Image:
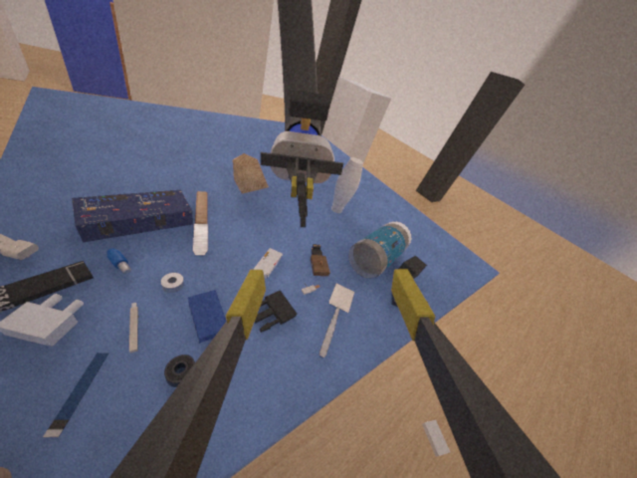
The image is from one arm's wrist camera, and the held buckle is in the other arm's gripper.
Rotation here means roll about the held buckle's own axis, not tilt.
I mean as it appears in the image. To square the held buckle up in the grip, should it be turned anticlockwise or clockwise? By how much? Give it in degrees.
10° clockwise
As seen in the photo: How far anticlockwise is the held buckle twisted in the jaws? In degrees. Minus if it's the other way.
10
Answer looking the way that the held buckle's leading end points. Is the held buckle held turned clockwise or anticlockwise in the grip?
clockwise
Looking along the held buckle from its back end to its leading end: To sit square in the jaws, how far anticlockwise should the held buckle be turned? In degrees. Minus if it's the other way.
10
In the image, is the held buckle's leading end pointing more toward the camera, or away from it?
toward
